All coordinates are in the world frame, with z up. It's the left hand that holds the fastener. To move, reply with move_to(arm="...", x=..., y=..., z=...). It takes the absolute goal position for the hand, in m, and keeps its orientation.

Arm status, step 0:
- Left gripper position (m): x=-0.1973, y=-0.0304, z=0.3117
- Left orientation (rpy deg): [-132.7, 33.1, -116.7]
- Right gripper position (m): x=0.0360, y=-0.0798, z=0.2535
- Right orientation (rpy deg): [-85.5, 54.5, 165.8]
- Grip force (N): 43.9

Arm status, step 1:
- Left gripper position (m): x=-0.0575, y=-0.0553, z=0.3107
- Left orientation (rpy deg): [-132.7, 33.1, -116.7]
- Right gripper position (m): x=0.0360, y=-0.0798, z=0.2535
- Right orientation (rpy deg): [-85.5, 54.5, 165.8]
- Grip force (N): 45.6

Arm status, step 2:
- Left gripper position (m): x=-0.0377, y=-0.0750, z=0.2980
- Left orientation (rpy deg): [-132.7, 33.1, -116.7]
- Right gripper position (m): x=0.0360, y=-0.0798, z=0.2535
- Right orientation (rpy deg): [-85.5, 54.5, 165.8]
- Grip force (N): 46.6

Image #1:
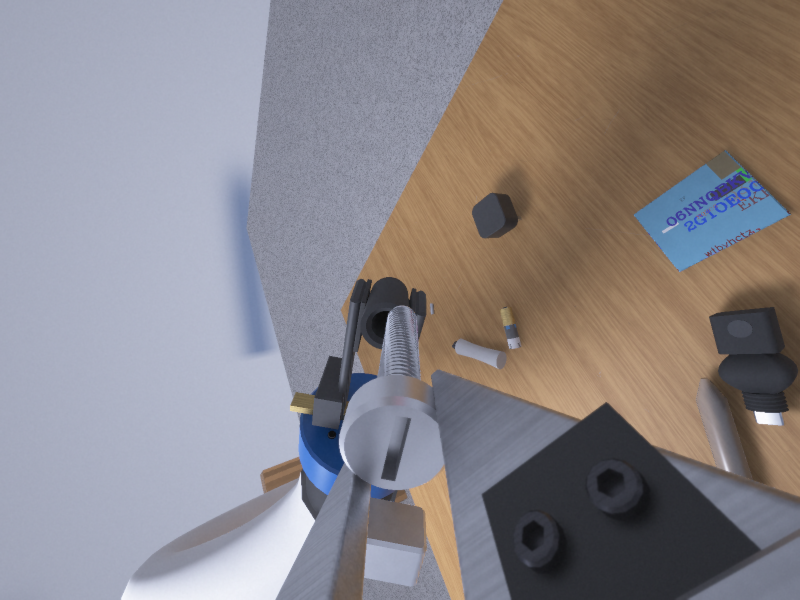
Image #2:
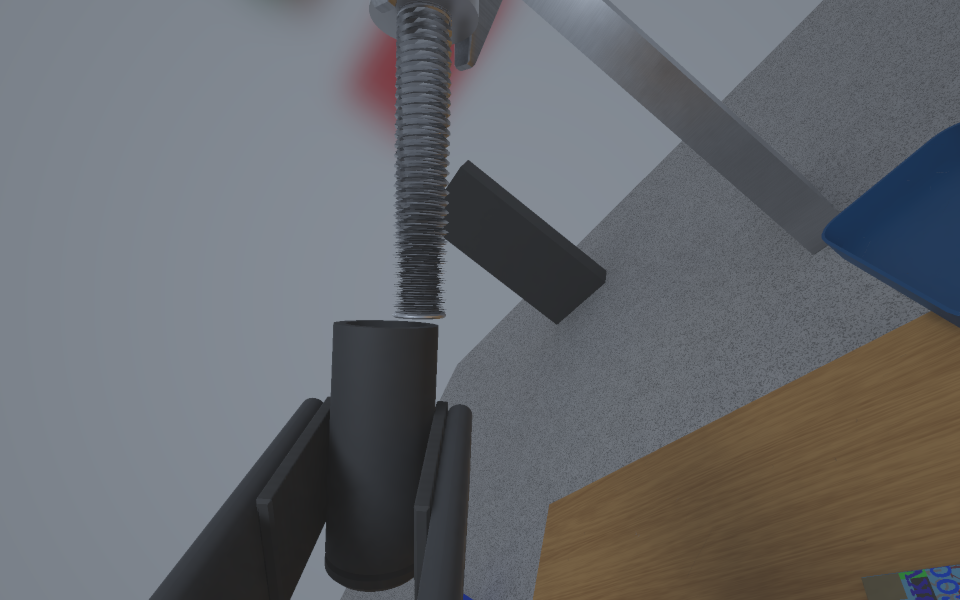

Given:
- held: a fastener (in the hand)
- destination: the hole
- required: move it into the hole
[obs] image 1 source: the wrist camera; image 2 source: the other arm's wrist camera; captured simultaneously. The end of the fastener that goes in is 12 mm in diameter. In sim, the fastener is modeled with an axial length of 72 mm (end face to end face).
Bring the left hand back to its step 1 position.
move_to(arm="left", x=-0.0575, y=-0.0553, z=0.3107)
